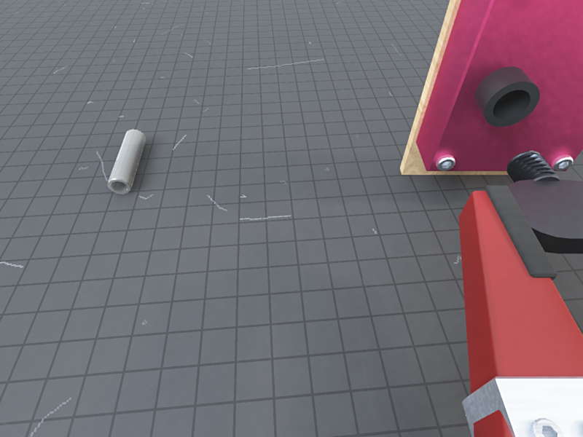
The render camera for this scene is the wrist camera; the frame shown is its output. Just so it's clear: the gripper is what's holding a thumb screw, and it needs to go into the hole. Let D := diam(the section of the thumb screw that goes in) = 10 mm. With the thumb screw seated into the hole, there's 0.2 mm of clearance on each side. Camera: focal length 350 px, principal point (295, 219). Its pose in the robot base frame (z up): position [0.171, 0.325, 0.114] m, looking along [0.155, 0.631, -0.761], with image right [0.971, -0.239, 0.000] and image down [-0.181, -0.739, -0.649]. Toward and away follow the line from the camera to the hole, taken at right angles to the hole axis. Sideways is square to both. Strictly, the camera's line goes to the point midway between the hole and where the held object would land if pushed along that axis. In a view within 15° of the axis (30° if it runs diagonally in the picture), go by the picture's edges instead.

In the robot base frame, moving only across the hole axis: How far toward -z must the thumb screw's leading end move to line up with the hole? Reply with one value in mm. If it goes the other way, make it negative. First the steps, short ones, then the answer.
Move to the right ≈ 5.8 mm, along [0.67, -0.16, 0.72]
Move away from the viewer ≈ -9.1 mm, along [0.70, -0.17, -0.69]
z: 5.8 × 0.72 + -9.1 × -0.69 = 10.5 mm
=> -10.5

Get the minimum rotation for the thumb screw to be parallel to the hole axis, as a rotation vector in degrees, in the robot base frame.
[3, -1, 0]

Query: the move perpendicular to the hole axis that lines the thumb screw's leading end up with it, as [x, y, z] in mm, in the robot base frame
[-2.6, 0.6, 10.5]

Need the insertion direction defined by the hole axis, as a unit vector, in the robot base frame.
[0.24, 0.97, 0.00]

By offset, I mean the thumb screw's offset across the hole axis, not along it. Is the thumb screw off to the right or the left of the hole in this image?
The left

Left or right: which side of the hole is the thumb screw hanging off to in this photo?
left

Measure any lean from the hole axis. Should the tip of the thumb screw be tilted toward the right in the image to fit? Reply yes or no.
yes

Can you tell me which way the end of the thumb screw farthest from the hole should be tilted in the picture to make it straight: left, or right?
Left

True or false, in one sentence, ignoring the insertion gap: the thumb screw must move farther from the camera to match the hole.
False, it must not move farther from the camera.

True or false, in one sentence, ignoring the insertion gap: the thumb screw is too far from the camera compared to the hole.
True, it is too far from the camera.
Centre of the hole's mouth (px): (511, 105)
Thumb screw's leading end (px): (523, 163)
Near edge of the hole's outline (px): (504, 94)
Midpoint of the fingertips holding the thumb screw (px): (552, 202)
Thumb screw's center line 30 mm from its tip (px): (578, 239)
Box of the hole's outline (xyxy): [493, 89, 530, 119]
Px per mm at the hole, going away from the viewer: 2.4
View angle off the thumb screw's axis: 48 deg
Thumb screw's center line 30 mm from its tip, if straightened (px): (574, 243)
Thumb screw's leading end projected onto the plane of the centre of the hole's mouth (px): (504, 134)
